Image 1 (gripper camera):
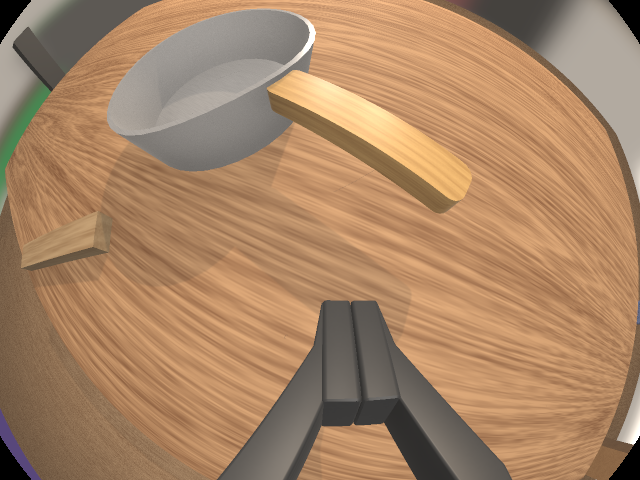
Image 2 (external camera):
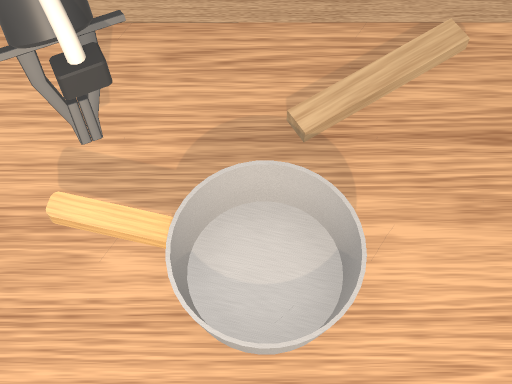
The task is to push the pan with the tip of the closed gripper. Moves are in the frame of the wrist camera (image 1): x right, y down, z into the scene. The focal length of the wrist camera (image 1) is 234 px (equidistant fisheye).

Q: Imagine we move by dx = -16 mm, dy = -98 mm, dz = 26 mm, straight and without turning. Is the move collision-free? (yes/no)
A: no

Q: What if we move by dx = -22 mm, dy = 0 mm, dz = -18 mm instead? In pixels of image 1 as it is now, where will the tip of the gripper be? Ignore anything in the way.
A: (278, 339)

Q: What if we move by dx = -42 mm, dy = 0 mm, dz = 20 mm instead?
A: (248, 302)
